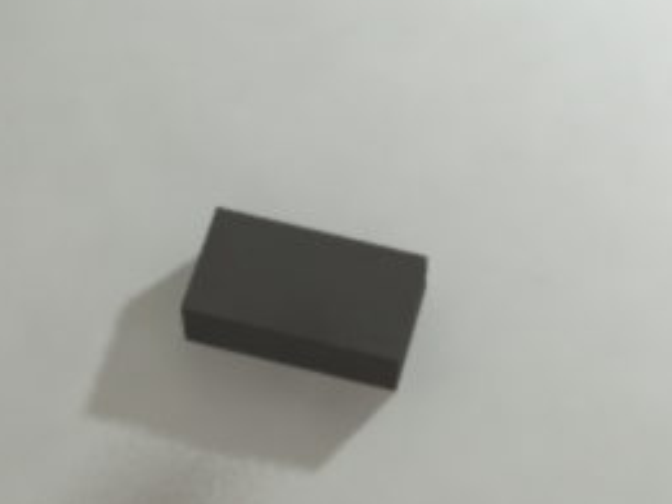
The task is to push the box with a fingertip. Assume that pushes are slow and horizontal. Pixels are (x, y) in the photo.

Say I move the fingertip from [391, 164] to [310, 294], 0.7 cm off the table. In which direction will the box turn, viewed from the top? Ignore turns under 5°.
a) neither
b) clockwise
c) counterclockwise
a
